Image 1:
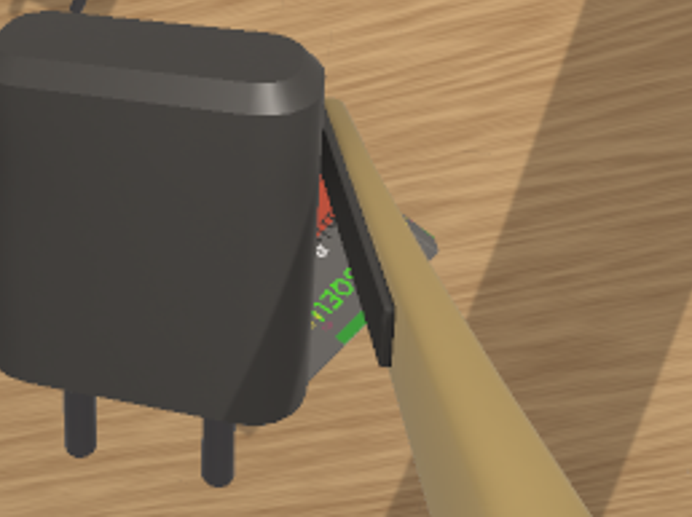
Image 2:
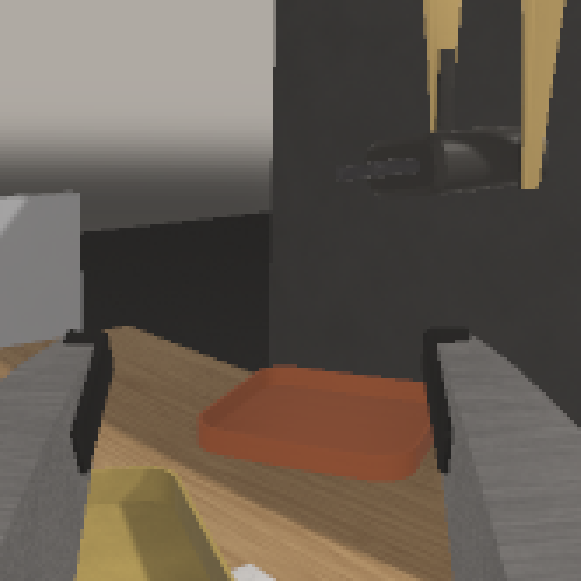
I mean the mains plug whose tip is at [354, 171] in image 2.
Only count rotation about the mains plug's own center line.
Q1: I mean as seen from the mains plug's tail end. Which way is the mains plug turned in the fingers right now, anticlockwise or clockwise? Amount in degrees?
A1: 14° clockwise

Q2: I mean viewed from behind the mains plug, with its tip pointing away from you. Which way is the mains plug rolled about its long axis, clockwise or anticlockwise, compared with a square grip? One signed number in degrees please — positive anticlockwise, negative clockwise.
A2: -14

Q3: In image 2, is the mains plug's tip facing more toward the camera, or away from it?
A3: Toward
